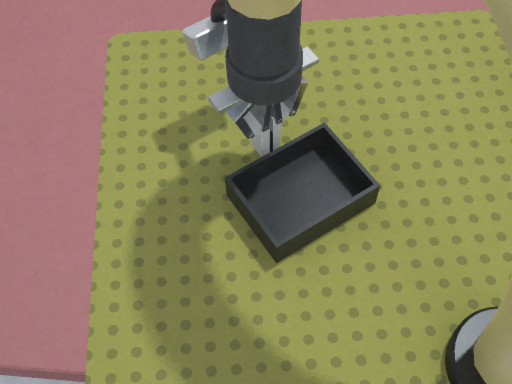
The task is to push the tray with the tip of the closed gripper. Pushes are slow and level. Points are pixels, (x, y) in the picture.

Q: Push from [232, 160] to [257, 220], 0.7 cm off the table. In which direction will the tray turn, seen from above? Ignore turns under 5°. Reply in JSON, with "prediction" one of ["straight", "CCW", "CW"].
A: {"prediction": "CCW"}
